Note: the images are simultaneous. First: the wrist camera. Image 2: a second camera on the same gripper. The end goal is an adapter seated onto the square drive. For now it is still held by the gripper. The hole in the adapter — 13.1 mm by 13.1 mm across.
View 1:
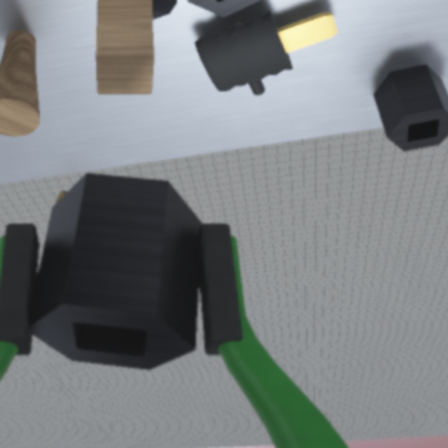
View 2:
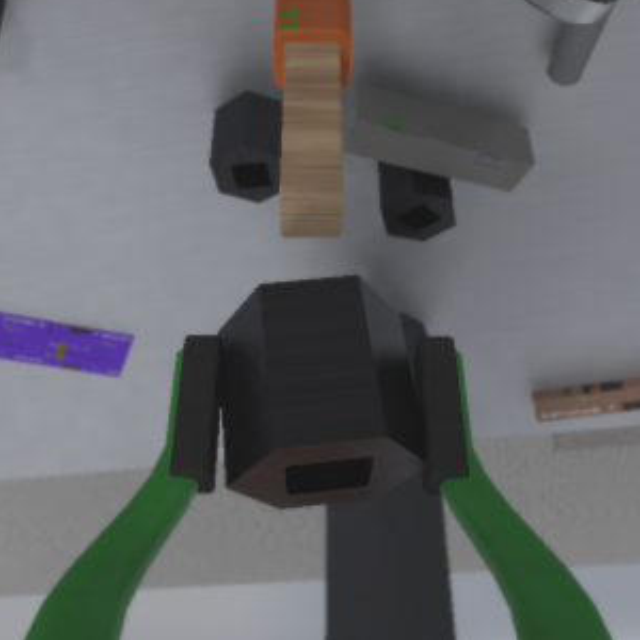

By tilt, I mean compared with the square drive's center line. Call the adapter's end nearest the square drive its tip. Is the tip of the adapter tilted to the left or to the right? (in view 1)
The tip is tilted to the right.

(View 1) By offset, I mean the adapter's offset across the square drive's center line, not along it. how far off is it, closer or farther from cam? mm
farther, 10 mm
